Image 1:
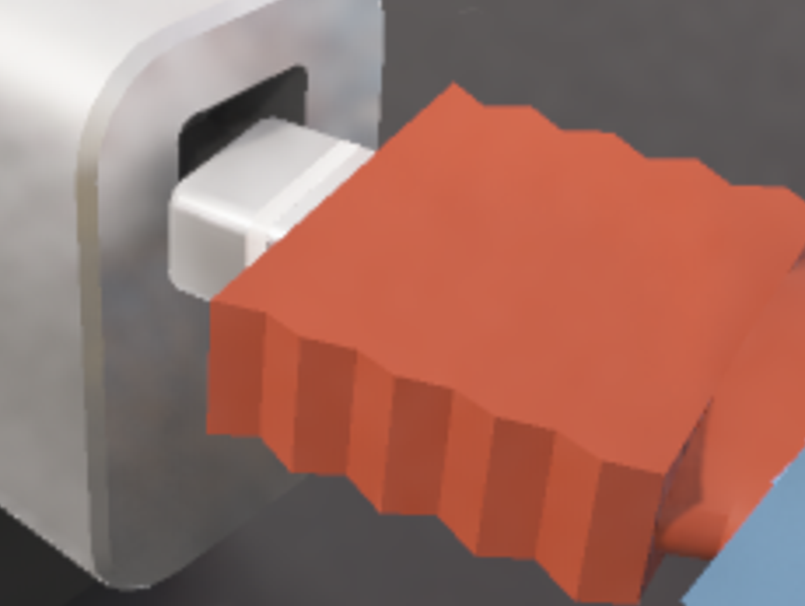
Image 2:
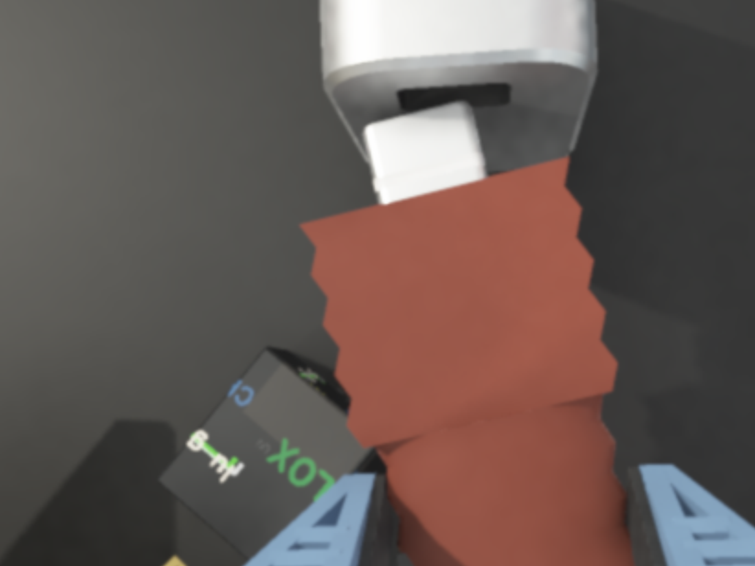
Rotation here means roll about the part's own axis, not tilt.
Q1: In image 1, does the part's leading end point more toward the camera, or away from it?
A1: away
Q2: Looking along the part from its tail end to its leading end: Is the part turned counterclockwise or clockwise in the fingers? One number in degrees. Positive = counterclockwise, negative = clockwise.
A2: -0.2
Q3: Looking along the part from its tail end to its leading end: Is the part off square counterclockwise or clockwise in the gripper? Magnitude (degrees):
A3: clockwise, 0.2°
